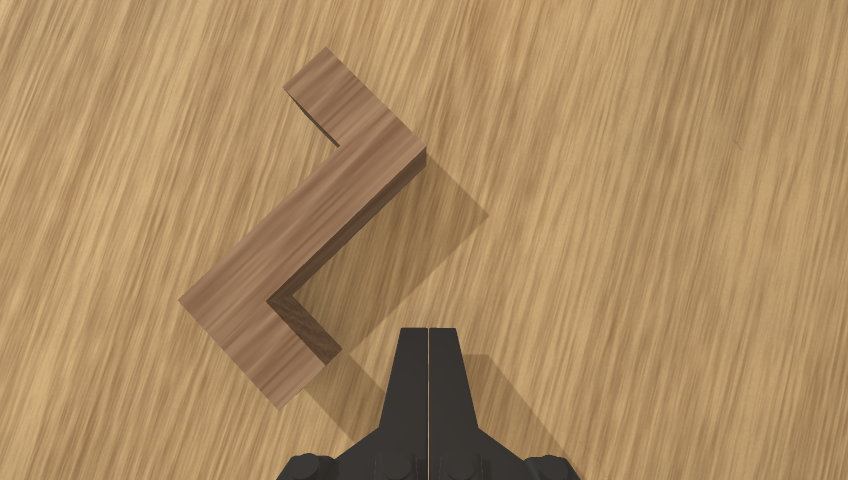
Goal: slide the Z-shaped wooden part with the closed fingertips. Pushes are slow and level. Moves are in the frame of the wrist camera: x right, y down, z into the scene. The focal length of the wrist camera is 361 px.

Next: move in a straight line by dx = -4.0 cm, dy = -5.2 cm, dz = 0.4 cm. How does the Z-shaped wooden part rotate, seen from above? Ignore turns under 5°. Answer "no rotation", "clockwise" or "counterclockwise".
counterclockwise

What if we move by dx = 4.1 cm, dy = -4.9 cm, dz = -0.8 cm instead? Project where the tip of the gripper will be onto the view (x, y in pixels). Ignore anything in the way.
(583, 167)
